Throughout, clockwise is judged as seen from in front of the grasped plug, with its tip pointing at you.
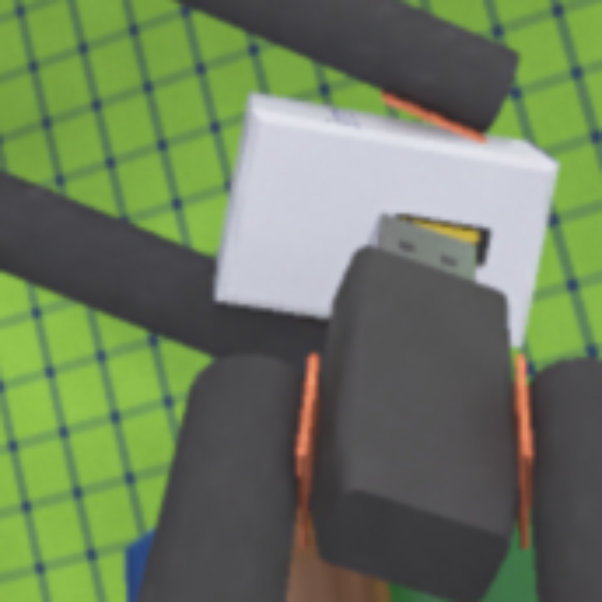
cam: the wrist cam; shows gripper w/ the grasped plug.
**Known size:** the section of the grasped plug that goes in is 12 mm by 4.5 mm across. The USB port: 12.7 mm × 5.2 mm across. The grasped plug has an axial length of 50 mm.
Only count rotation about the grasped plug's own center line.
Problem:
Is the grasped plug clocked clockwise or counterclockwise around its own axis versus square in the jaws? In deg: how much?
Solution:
Counterclockwise, 22°
